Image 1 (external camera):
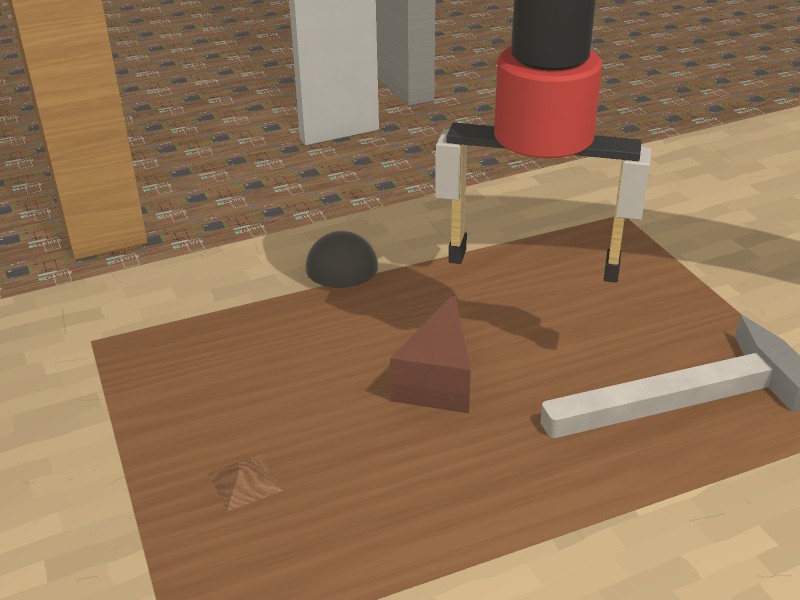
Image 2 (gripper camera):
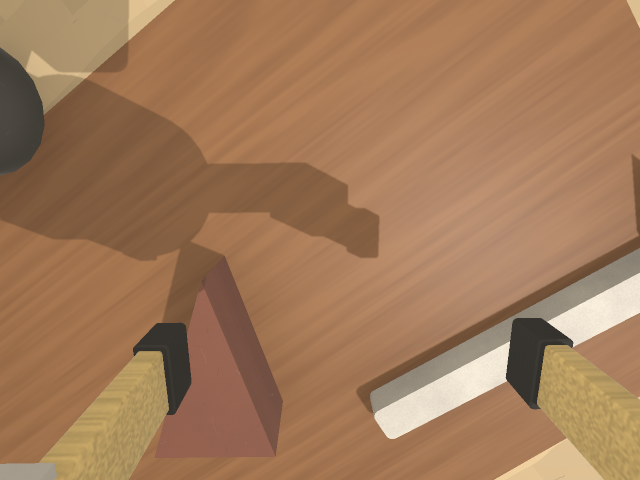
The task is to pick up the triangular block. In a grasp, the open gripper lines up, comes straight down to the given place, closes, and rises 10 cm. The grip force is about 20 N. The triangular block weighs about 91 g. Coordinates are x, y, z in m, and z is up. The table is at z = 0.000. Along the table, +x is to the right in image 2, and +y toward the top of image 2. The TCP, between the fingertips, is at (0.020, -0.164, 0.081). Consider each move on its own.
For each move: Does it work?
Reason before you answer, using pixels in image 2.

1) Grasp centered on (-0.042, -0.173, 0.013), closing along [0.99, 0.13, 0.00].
Open fingertips: (115, 309) and (314, 284)
Their height above the table: 0.013 m
Way in: clear.
The fingers overlap it by 0.027 m from their tips.
Width at the pads: 0.017 m
Once gripped, the pads press on it about 20° from head-on.
Weight: about 91 g
Center of mass: (221, 377), 0.040 m horizontally from the middle of where it's gripped
The pads can hold that.
Answer: Yes

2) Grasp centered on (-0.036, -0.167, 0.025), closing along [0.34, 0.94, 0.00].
Open fingertips: (189, 385) and (251, 193)
Their height above the table: 0.025 m
Way in: a finger hits the triangular block at (193, 428).
Answer: No
